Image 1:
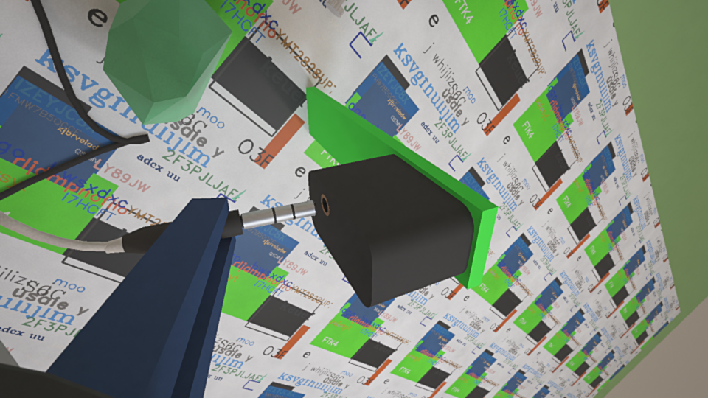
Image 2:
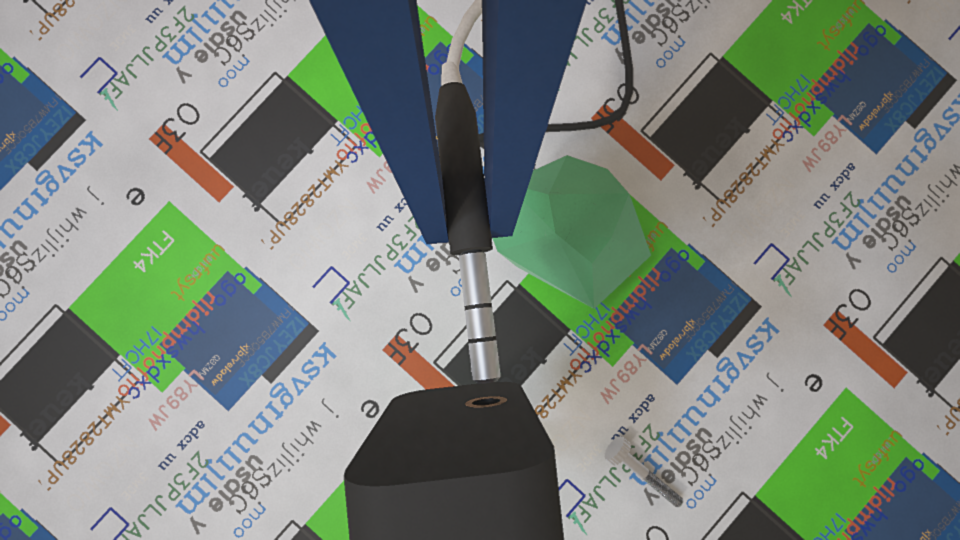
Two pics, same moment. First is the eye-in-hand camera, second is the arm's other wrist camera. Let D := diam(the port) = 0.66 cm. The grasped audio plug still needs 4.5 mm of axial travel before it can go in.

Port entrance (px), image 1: [325, 205]
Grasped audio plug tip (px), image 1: [315, 207]
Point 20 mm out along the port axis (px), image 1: [278, 216]
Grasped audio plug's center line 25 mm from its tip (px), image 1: [253, 219]
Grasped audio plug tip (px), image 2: [487, 382]
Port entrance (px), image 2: [486, 401]
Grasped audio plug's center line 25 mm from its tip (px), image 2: [474, 272]
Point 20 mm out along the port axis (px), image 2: [477, 313]
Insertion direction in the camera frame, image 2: [0.10, 0.99, -0.04]
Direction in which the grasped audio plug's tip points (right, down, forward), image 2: [0.12, 0.98, -0.14]
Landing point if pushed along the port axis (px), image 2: [489, 402]
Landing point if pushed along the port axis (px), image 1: [325, 204]
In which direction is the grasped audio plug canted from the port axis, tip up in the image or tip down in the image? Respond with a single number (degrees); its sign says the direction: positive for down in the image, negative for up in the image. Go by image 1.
+3
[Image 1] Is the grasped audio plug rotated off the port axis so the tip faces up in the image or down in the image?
Down
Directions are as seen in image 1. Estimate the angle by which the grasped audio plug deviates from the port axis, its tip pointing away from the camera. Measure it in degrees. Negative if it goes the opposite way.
-5
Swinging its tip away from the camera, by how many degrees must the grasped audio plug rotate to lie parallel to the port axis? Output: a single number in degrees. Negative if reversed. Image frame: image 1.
+5
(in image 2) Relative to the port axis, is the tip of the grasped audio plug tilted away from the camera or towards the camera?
Towards
